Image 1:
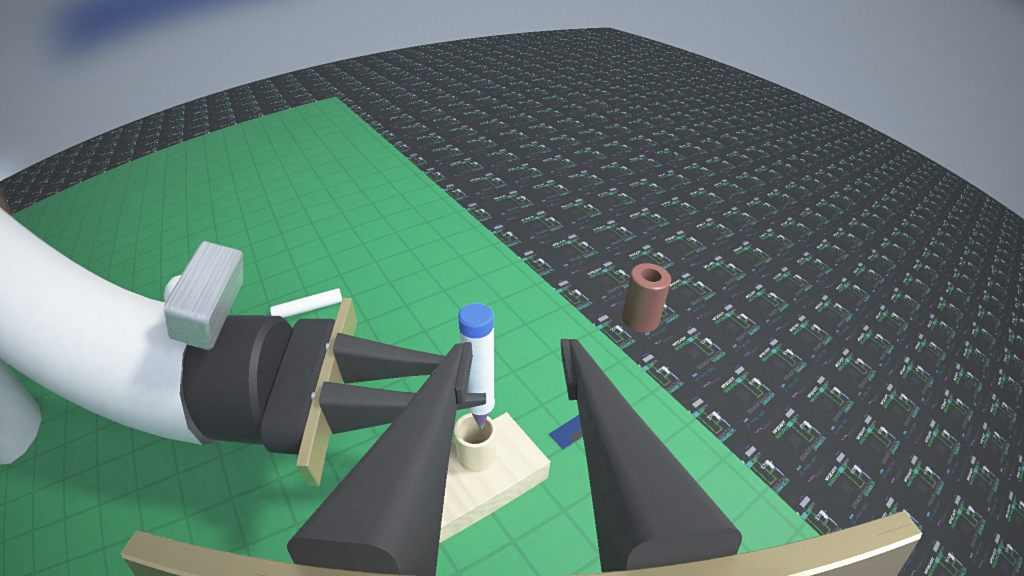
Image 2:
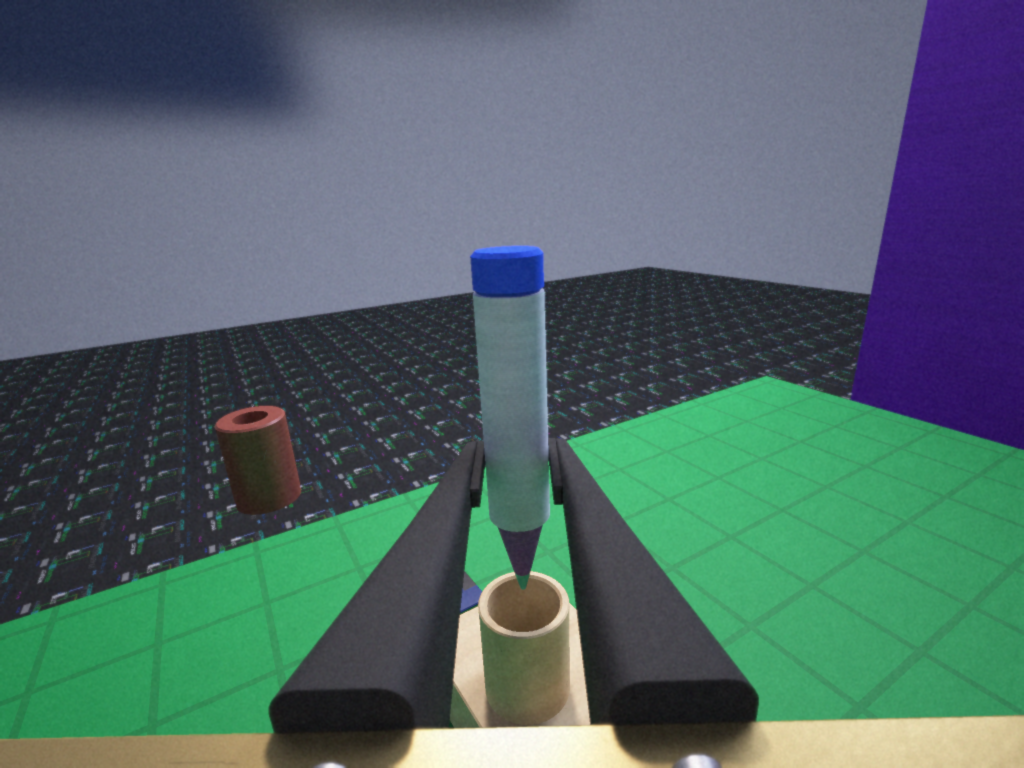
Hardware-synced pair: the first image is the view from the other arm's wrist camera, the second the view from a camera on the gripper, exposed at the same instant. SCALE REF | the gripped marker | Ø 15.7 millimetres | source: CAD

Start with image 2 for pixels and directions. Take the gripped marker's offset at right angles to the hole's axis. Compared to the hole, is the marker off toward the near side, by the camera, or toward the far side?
Toward the far side, 3.6 mm.
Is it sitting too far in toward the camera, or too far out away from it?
Too far out away from it
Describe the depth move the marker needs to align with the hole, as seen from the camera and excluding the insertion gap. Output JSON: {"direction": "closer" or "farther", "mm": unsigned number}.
{"direction": "closer", "mm": 3.6}
